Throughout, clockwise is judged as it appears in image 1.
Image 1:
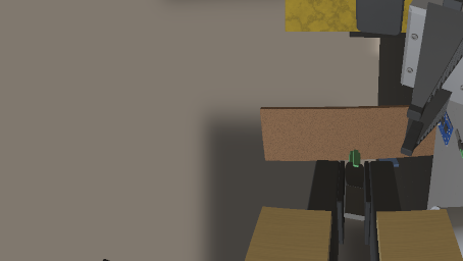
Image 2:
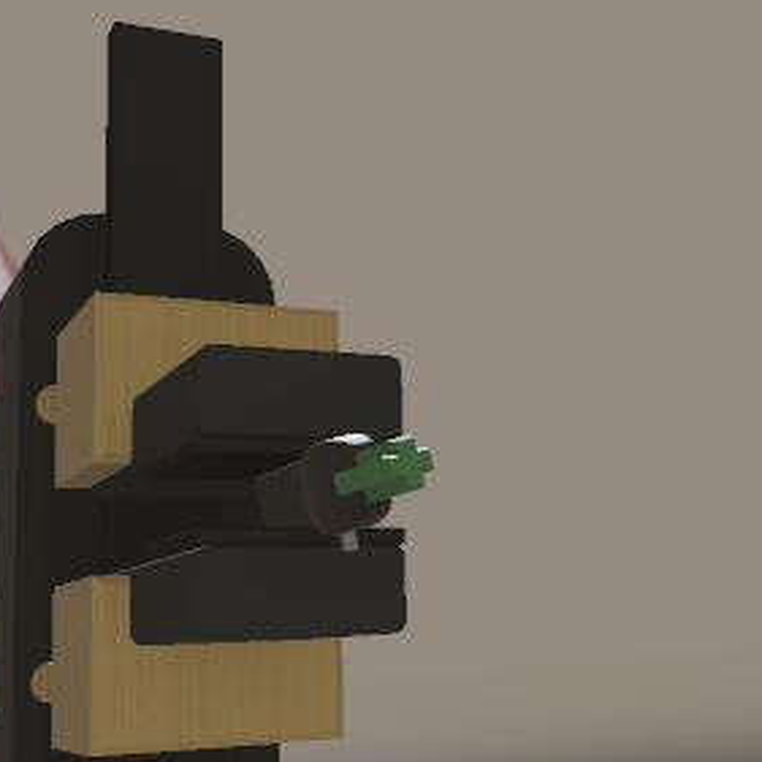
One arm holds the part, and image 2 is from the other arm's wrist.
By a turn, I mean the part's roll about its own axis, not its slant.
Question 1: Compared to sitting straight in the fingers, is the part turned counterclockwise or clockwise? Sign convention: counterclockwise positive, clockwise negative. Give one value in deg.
-14

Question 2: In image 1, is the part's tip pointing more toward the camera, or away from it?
away
